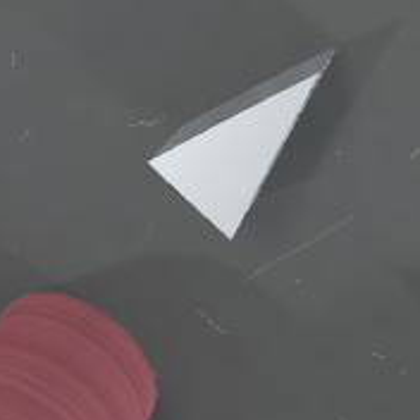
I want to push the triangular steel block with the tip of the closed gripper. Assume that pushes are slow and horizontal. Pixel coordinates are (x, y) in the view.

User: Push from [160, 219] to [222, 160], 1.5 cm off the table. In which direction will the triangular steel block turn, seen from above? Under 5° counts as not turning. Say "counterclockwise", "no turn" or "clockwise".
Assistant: no turn
